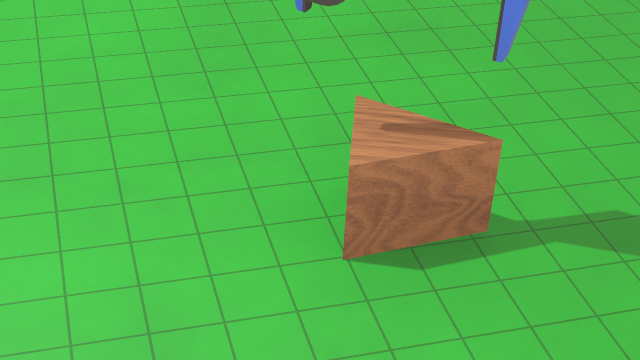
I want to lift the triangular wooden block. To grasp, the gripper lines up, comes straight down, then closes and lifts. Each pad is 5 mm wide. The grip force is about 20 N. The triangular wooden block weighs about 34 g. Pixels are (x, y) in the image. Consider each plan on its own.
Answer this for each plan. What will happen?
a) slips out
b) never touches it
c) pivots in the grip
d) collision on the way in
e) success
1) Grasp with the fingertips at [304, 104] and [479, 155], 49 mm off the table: b
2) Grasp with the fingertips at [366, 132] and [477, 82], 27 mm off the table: d
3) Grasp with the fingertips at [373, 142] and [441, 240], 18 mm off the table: e
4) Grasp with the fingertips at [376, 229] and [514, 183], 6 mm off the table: d
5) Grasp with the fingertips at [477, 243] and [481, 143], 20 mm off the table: e
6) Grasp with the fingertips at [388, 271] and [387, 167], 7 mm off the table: e
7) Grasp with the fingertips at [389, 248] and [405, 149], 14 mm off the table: e
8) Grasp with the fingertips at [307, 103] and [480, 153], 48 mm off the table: b
